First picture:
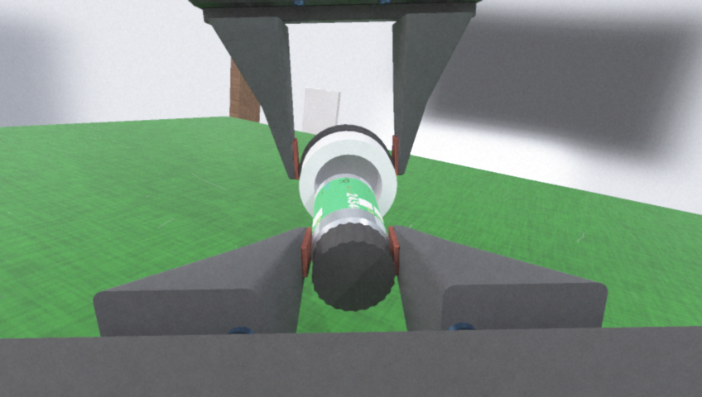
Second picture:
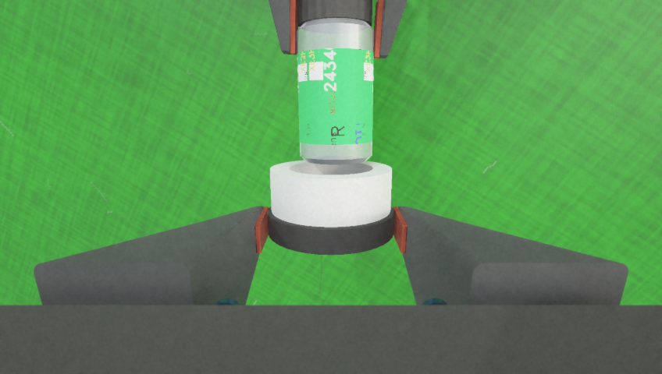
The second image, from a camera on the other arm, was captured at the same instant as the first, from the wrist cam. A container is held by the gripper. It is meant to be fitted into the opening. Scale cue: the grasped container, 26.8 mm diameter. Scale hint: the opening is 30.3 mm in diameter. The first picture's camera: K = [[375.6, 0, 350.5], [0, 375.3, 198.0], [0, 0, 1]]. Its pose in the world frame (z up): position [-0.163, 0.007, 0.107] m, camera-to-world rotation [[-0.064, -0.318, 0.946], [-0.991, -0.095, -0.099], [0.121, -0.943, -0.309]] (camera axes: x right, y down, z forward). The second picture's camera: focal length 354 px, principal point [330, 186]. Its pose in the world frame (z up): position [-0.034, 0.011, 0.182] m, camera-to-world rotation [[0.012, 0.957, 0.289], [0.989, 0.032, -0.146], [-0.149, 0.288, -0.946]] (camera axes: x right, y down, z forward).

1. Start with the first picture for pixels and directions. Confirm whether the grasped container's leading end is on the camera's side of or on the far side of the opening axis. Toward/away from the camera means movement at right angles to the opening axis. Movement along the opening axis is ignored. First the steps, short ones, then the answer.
The first picture: leading end at [344, 200], opening at [348, 187]
The second picture: leading end at [336, 160], opening at [330, 167]
Let g be the gap along the axis, d the offset away from the first picture's camera, and s the offset to the right in the first picture
s ≈ -2.3 mm
In the first picture it looks 5.6 mm out along the axis: 0.37 g + 0.93 d + 0.02 s = 5.6
In the second picture it looks 2.8 mm out along the axis: 0.99 g + 0.16 d - 0.01 s = 2.8
Solving: g = 1.9 mm, d = 5.3 mm
So: far side
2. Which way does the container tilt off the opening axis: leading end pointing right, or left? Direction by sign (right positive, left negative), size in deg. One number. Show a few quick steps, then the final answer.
Leading end at [344, 200]
50 mm back along its center line: [352, 261]
If it were straight, that would be at [350, 261]
The difference has a component of 1.4 px right
At about 3.11 px/mm, that's 1.4 / 3.11 = 0.5 mm
Its rear end leans asin(0.5 / 50) = 1° that way, so its leading end points left
So: -1
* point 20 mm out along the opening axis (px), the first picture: [350, 205]
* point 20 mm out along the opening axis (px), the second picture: [330, 110]
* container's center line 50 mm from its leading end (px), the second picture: [335, 16]
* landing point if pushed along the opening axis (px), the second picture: [335, 165]
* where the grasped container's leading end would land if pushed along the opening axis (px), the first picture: [344, 198]
